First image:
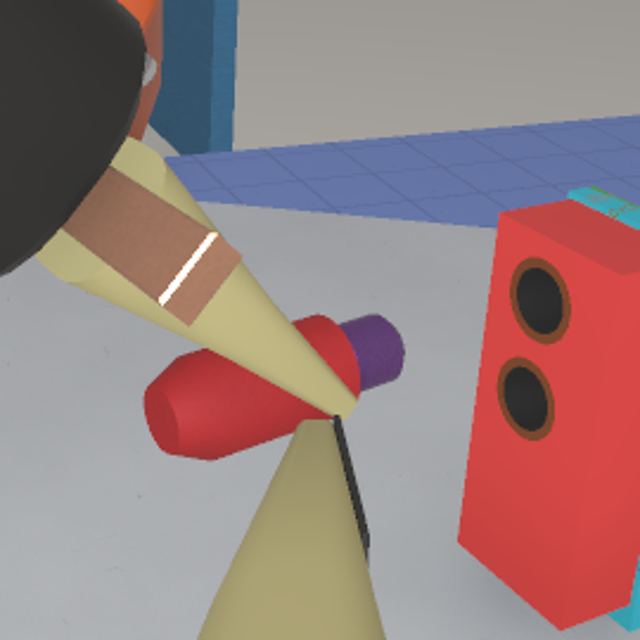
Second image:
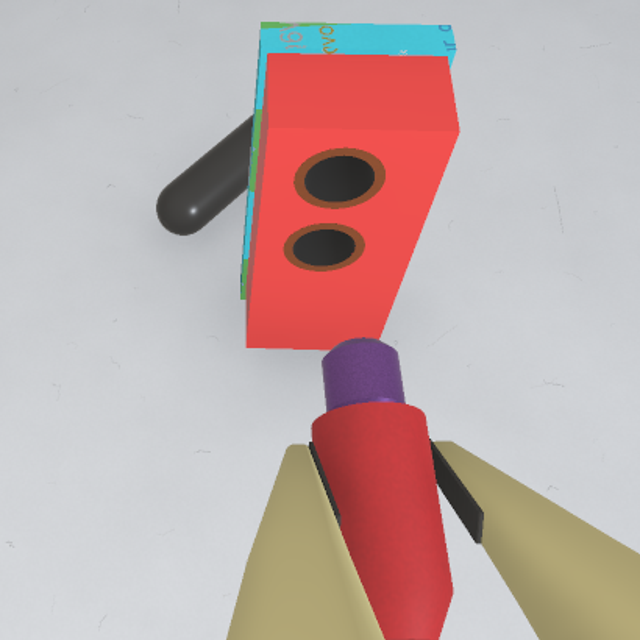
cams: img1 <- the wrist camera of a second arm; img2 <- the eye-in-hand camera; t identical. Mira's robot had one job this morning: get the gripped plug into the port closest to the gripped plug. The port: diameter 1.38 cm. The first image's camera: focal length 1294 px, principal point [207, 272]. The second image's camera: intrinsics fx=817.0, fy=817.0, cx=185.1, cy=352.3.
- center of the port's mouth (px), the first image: [539, 300]
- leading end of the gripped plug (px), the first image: [389, 344]
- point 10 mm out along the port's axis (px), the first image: [500, 309]
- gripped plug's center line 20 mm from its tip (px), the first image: [301, 373]
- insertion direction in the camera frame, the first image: [0.88, -0.17, 0.44]
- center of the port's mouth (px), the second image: [339, 179]
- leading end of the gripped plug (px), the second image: [358, 349]
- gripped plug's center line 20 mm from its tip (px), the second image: [372, 457]
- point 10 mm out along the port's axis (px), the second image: [341, 219]
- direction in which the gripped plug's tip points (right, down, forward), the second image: [-0.02, -0.90, 0.44]
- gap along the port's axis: 38.0 mm
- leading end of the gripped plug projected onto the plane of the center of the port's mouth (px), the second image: [346, 183]
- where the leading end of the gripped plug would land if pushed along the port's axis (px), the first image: [544, 308]
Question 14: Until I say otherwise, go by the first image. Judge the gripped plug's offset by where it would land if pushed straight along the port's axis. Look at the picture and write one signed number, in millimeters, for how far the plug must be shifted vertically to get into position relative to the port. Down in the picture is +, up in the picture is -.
-1.7 mm
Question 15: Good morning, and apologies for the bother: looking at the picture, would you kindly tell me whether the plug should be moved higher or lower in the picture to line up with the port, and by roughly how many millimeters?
Higher, by 1.7 mm
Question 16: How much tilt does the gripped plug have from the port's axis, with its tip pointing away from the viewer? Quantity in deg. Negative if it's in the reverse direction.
1
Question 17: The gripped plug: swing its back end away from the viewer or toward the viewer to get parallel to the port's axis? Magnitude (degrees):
away, 1 degree
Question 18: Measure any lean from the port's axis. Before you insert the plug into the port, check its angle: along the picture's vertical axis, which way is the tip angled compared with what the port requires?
Up
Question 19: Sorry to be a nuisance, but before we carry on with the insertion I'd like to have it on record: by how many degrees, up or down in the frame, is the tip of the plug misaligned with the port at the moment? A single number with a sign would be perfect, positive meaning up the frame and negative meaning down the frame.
+4°
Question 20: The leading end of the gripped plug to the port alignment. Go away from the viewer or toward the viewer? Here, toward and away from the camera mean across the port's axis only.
away
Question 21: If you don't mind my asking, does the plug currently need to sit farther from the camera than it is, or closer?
farther
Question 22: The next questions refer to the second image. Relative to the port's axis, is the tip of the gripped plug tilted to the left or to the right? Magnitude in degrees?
left, 3 degrees
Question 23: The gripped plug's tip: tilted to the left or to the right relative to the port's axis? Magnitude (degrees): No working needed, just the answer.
left, 3 degrees
